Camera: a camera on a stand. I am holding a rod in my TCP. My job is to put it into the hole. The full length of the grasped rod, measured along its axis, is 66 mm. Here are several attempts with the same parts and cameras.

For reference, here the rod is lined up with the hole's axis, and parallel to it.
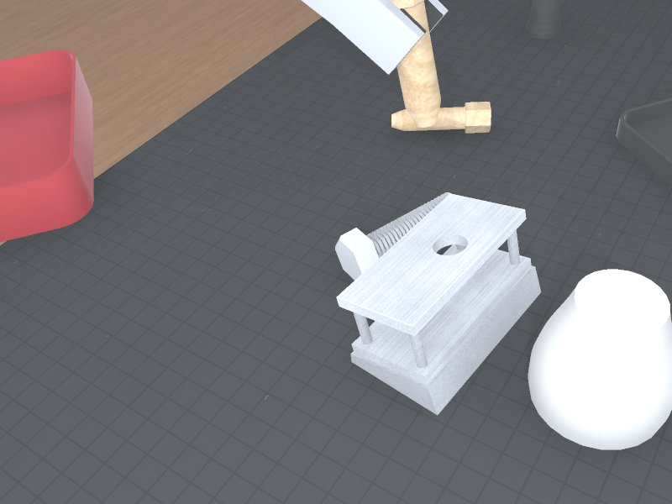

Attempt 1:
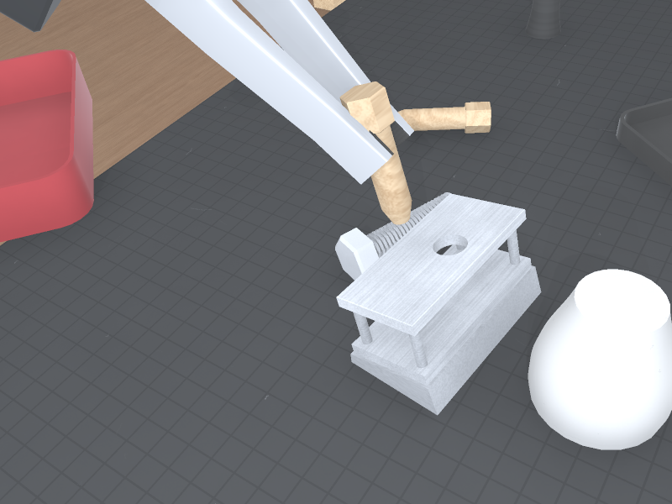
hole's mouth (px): (450, 244)
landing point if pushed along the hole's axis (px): (405, 238)

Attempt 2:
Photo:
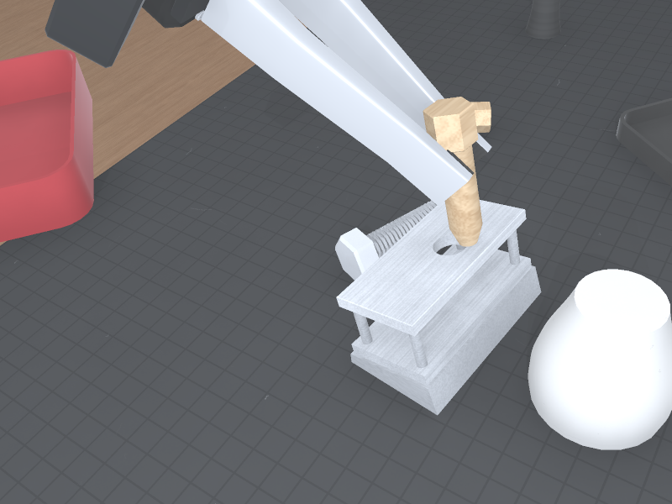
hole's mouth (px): (450, 244)
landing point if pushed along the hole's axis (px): (469, 246)

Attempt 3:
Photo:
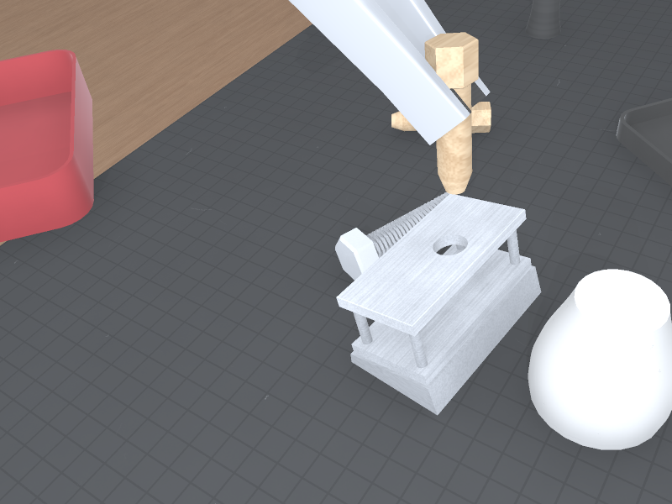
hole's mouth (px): (450, 244)
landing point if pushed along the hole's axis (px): (464, 241)
